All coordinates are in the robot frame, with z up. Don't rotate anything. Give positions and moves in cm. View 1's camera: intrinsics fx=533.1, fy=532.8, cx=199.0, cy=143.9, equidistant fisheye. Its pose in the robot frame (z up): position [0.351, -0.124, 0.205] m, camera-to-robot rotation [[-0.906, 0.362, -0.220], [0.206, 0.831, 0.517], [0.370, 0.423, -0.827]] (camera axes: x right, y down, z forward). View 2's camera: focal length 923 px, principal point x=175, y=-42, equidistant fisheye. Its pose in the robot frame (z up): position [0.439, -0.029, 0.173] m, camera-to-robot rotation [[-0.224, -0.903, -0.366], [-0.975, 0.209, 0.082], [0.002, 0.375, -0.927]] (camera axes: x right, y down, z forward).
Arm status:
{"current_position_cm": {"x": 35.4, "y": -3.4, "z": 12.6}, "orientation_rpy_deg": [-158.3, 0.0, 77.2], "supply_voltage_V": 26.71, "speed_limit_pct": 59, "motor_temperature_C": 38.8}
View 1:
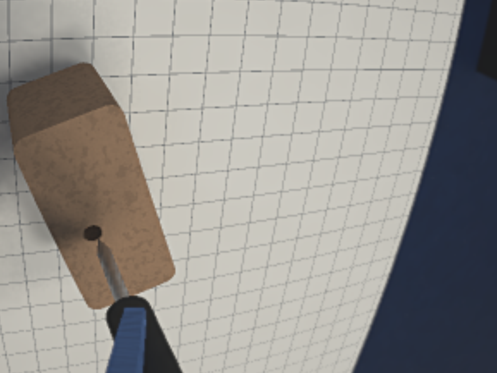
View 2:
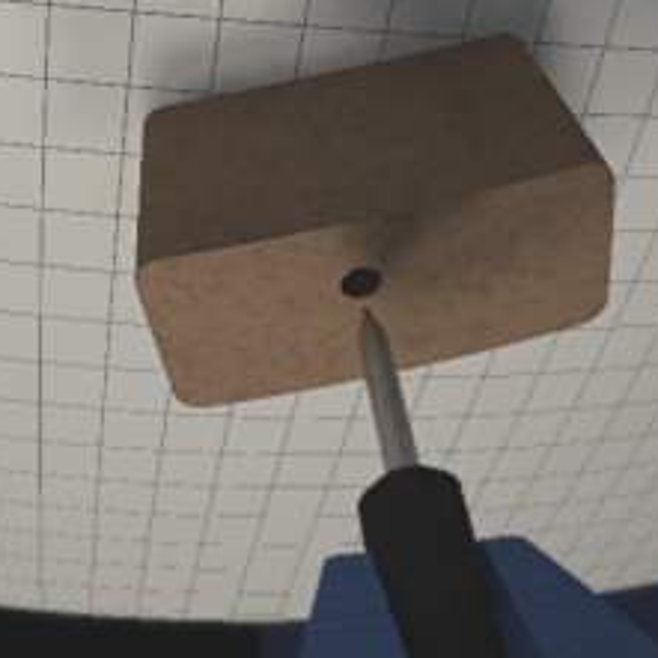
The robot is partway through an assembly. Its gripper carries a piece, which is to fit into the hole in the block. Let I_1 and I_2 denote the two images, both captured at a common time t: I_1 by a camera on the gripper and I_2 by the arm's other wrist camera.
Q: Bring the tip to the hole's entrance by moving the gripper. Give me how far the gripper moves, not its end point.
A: {"x": 0.1, "y": 0.0, "z": -0.3}
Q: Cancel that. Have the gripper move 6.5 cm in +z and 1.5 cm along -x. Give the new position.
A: {"x": 33.9, "y": -3.4, "z": 19.1}
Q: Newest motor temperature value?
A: 38.8 C
